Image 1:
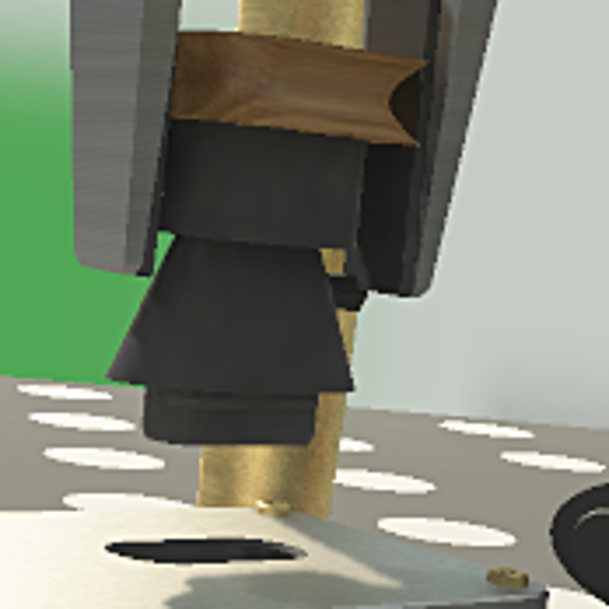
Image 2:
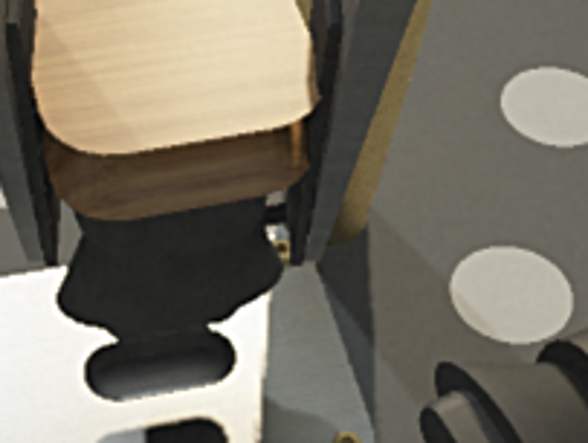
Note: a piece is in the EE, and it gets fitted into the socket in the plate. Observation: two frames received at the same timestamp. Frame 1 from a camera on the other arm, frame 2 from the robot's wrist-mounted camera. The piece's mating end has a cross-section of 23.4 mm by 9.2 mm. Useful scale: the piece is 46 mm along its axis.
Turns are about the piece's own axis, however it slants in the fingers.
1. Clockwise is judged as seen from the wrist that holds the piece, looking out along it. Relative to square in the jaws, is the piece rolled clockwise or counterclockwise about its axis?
Counterclockwise
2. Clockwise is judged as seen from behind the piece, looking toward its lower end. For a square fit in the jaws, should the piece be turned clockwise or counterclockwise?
Clockwise
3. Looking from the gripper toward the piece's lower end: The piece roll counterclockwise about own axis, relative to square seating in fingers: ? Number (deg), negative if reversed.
13
